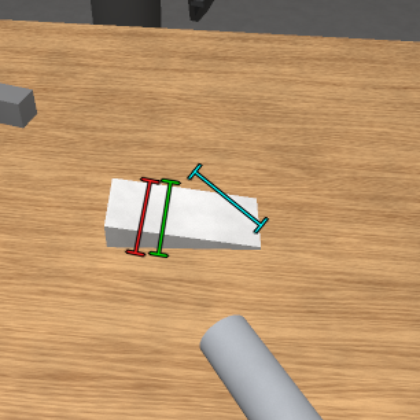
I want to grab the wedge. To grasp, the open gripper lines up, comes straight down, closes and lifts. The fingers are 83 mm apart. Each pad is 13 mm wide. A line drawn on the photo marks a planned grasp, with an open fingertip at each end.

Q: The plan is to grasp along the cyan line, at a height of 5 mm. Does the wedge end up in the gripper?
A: No
